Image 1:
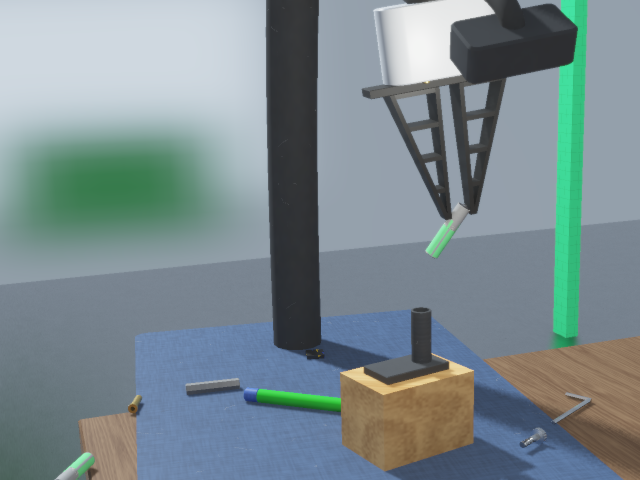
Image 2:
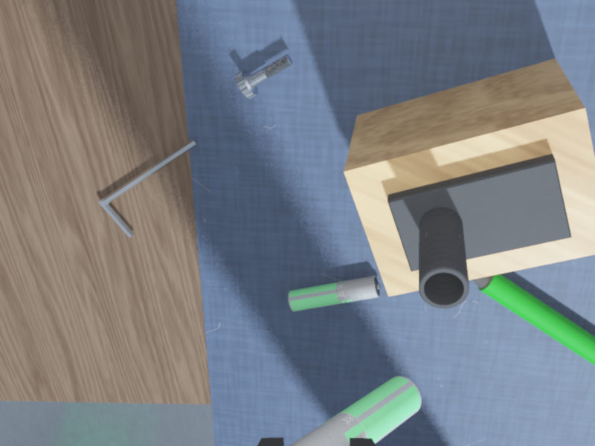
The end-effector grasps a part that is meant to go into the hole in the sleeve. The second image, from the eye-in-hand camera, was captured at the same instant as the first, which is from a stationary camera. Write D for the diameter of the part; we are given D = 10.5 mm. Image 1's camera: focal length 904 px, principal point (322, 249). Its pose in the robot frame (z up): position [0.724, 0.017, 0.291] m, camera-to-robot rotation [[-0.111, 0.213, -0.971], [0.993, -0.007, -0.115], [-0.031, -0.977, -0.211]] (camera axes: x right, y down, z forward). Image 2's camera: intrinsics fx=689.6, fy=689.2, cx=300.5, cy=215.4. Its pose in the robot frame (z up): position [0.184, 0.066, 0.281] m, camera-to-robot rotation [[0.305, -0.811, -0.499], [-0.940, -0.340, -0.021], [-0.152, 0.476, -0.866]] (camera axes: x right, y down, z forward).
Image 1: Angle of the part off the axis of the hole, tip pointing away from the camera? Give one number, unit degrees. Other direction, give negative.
3
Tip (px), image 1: (431, 254)
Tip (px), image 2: (404, 394)
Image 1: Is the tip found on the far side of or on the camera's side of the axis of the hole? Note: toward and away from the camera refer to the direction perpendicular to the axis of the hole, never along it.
Far side
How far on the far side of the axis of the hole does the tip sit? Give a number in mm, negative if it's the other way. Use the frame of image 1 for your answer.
10.5
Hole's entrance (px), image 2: (443, 289)
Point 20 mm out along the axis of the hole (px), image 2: (445, 329)
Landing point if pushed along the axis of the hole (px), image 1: (431, 306)
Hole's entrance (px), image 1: (421, 309)
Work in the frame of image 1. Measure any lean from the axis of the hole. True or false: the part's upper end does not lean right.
false
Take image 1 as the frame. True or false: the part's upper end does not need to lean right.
true
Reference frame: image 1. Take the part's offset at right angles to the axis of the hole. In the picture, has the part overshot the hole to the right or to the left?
It has overshot to the right.
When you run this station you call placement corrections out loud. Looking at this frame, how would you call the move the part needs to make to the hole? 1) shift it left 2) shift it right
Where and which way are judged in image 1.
1
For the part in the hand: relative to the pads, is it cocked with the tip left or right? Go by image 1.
Left
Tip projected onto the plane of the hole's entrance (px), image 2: (407, 306)
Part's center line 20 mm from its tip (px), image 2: (361, 425)
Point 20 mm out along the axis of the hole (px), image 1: (420, 283)
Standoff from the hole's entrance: 39.3 mm
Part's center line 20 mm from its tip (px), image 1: (446, 233)
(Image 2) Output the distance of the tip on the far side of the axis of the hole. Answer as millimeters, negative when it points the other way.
6.7
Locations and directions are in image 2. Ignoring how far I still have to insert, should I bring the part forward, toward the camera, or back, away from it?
I should bring it forward.
